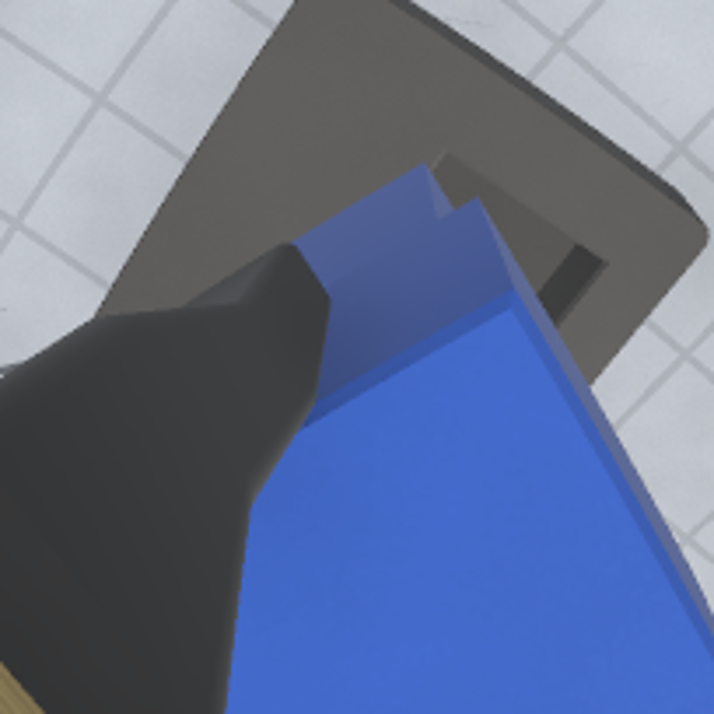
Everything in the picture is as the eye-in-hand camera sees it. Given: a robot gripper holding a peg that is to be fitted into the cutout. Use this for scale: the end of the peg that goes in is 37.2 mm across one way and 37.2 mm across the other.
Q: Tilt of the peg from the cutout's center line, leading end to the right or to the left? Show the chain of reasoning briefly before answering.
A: Leading end at [389, 298]
50 mm back along its center line: [391, 382]
If it were straight, that would be at [383, 404]
The difference has a component of 9.2 px to the right
At about 6.81 px/mm, that's 9.2 / 6.81 = 1.4 mm
Its back end leans asin(1.4 / 50) = 2° that way, so its leading end points to the left
So: left

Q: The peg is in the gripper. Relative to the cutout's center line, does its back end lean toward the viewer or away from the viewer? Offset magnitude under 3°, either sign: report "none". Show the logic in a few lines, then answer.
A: Leading end at [389, 298]
50 mm back along its center line: [391, 382]
If it were straight, that would be at [383, 404]
The difference has a component of 20.9 px toward the viewer
At about 6.25 px/mm, that's 20.9 / 6.25 = 3.3 mm
Its back end leans asin(3.3 / 50) = 4° that way, so its leading end points away from the viewer
So: toward

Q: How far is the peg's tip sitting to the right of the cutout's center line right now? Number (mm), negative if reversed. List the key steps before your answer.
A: Leading end at [389, 298], cutout at [469, 283]
Gap along the axis ≈ 40.4 mm
Pushed straight in, it lands at [392, 239]
Its miss has a component of 75.2 px to the left
Scale that way ≈ 4.72 px/mm
Offset = 75.2 / 4.72 = 15.9 mm
So: -15.9

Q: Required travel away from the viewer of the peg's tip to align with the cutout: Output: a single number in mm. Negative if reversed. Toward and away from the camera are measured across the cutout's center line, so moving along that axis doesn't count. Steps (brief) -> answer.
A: Leading end at [389, 298], cutout at [469, 283]
Gap along the axis ≈ 40.4 mm
Pushed straight in, it lands at [392, 239]
Its miss has a component of 46.6 px toward the viewer
Scale that way ≈ 4.45 px/mm
Offset = 46.6 / 4.45 = 10.5 mm
So: +10.5

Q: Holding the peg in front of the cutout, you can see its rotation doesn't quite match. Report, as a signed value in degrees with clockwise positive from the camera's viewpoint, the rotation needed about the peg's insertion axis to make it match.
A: -24 degrees

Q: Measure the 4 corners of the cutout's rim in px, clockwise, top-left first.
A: [446, 153], [604, 262], [490, 405], [335, 306]

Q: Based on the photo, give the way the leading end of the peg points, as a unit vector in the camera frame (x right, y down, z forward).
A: [-0.05, -0.51, 0.86]

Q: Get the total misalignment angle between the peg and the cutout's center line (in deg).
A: 4°
